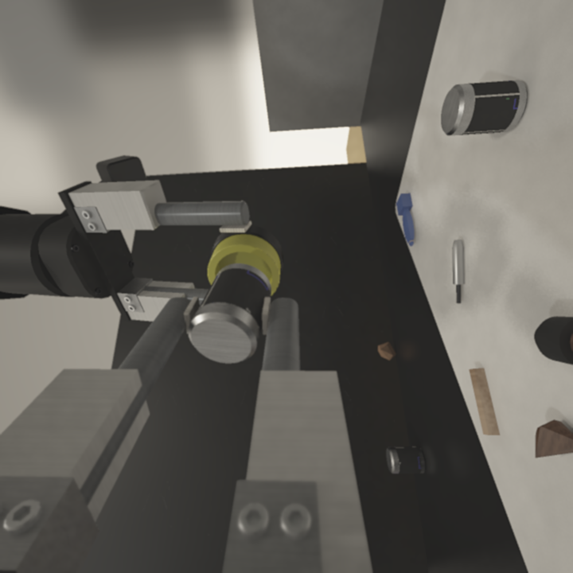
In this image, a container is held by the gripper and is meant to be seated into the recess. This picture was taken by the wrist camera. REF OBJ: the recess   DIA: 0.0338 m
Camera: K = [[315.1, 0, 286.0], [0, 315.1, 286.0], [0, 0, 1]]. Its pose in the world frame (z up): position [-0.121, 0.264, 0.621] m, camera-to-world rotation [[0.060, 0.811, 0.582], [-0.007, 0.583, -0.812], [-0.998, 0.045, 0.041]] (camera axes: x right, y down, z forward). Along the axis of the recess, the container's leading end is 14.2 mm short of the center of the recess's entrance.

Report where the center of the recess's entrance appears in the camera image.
[243, 276]
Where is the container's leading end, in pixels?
[244, 285]
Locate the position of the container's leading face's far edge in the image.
[240, 303]
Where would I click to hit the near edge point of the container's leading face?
[248, 266]
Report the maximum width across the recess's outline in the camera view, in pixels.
58
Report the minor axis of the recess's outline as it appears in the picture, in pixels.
47
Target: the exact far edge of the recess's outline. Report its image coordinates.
[238, 298]
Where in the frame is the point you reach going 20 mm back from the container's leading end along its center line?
[234, 309]
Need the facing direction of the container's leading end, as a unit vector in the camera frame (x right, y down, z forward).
[0.13, -0.58, 0.80]
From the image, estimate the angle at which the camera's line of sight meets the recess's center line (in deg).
35
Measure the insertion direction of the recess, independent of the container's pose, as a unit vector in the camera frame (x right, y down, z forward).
[0.02, -0.58, 0.81]
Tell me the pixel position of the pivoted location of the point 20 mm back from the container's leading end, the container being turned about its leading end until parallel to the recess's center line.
[239, 309]
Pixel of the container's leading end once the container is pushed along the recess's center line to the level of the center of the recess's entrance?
[247, 271]
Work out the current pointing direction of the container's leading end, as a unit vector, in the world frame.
[0.00, -0.99, -0.12]
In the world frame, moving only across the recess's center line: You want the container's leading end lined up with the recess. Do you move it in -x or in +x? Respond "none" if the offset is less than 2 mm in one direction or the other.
+x
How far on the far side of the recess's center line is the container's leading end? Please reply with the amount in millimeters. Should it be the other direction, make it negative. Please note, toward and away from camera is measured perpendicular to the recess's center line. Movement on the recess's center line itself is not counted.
-4.2
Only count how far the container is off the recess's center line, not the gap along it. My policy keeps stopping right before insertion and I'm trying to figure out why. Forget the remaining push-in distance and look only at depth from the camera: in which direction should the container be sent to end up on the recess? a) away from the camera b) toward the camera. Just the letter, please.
a
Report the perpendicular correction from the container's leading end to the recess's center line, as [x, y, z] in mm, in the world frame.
[3.5, 0.0, 2.6]
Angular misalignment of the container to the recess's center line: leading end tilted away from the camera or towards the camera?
towards
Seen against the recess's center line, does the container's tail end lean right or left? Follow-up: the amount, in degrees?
6° left
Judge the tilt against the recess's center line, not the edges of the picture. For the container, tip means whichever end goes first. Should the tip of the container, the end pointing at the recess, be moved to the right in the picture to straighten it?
No
